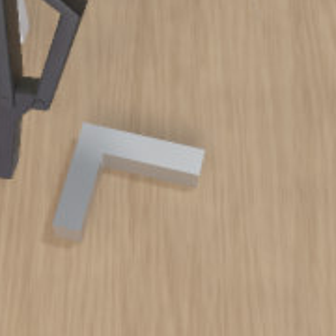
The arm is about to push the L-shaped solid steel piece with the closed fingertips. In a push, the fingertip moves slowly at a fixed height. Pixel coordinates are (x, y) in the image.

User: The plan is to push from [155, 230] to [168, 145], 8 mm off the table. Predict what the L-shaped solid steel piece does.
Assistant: It slides, and turns counterclockwise by about 35° (seen from above).
